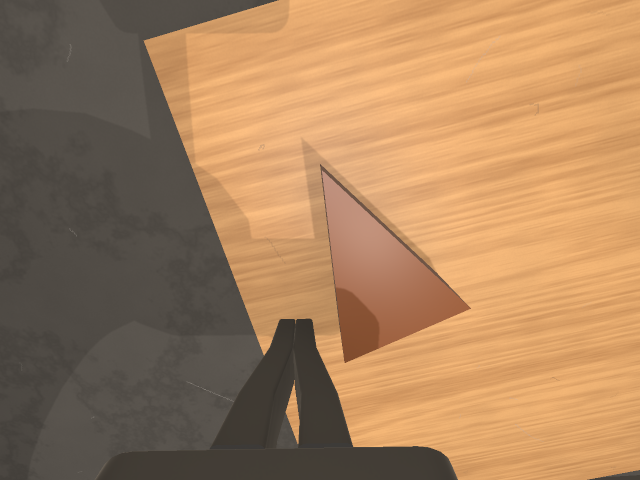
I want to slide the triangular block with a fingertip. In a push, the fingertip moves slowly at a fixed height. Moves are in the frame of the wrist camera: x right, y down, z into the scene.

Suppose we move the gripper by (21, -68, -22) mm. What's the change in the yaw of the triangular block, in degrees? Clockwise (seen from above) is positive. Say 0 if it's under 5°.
16
